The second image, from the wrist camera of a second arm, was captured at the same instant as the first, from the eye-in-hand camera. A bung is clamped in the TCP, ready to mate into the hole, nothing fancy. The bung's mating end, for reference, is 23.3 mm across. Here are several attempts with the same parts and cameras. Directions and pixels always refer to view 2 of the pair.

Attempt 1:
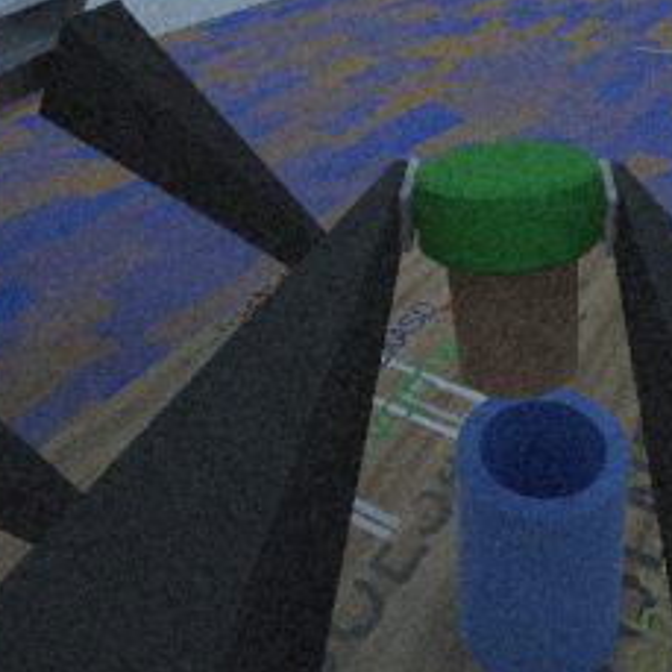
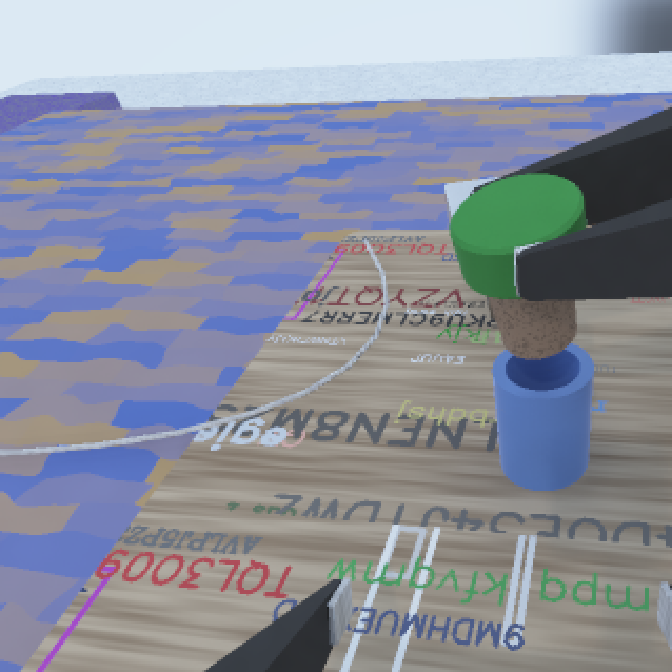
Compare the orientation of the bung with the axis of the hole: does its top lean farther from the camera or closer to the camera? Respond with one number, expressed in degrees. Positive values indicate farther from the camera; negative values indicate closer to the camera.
-7.6
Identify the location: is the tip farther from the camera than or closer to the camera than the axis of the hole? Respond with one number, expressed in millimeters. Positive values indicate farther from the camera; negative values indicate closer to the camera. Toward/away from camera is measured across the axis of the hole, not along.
-5.1
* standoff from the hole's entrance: 15.5 mm

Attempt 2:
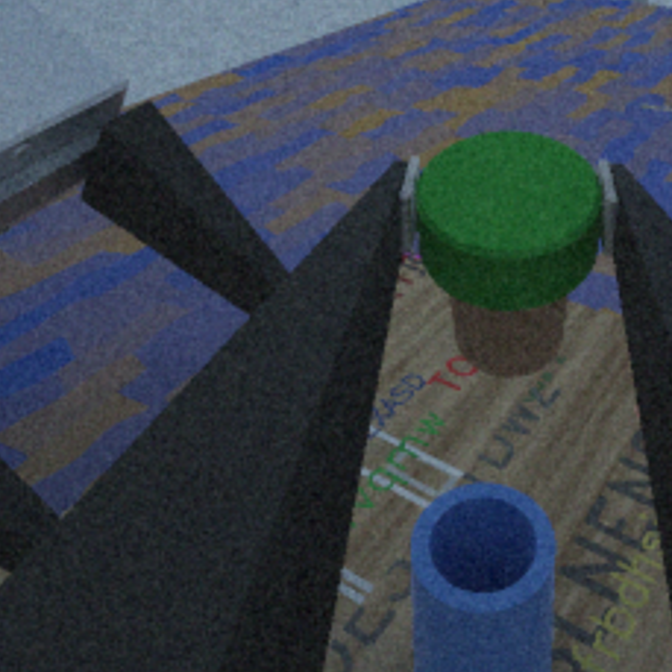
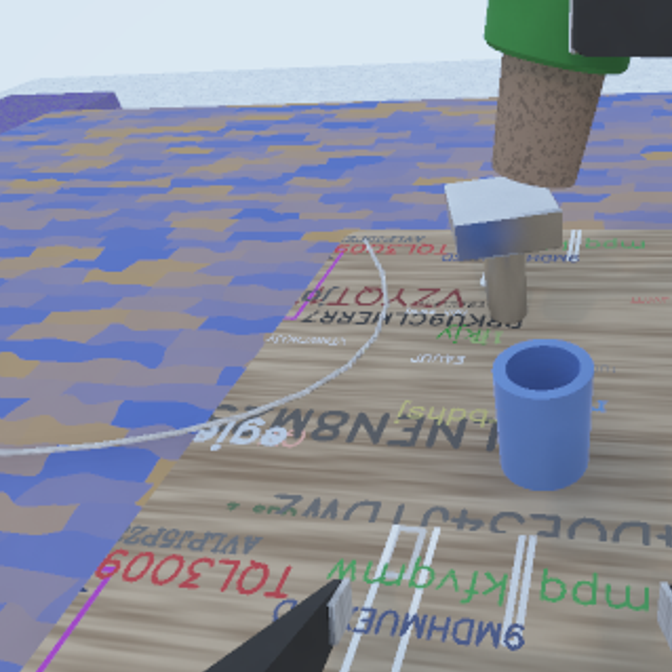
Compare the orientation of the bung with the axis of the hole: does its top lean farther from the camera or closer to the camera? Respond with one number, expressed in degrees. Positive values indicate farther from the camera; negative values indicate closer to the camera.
4.6
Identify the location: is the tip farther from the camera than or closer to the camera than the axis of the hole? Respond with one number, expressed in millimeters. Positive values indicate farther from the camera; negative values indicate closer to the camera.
4.9
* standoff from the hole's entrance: 54.9 mm
